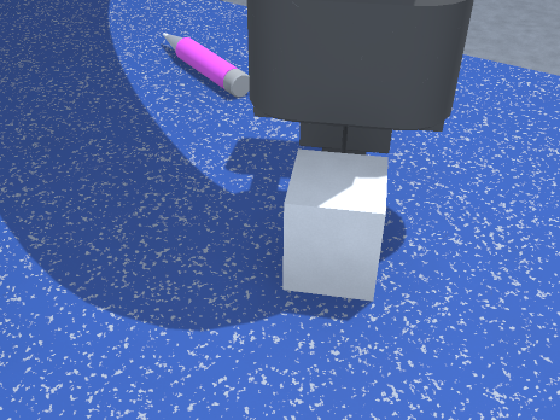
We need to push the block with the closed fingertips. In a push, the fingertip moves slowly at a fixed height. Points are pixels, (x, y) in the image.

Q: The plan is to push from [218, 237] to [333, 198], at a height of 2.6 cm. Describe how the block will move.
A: It slides, and turns clockwise by about 30° (seen from above).

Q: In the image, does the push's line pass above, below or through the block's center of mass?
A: Above it
